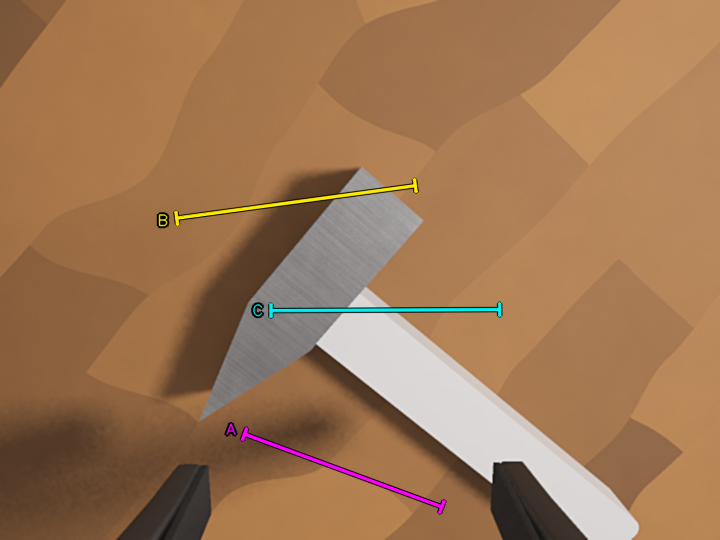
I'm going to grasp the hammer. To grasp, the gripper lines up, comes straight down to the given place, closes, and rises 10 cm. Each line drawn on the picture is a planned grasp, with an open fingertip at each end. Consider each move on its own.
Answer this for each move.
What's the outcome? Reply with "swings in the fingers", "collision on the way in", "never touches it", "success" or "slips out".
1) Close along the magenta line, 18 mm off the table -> never touches it
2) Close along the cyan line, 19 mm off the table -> collision on the way in
